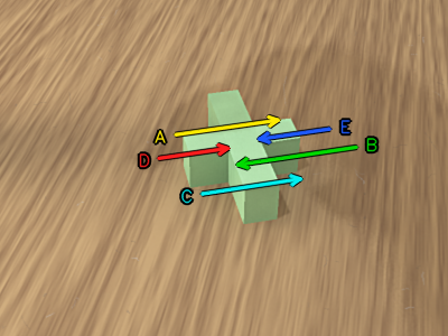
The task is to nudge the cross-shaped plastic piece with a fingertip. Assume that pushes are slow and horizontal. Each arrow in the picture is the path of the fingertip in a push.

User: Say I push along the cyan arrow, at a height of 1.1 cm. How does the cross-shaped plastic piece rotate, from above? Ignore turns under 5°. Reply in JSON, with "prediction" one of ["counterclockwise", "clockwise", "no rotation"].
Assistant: {"prediction": "counterclockwise"}
